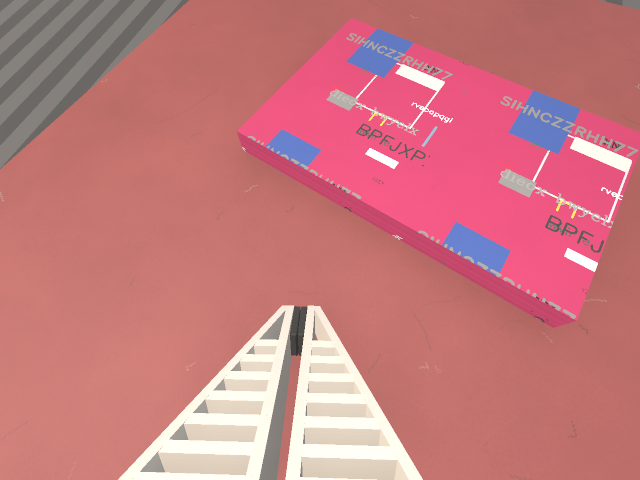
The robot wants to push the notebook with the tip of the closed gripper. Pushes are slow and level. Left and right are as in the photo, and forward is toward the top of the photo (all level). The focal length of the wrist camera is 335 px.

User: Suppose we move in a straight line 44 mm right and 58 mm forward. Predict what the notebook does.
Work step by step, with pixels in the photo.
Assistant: The push goes from (301, 316) to (406, 180).
In the photo, it goes mostly up.
The center of mass is at (432, 142).
The push's line passes through the center of mass.
Pushing up, through the center of mass, slides it with almost no turn.
Answer: It slides along with almost no turn.
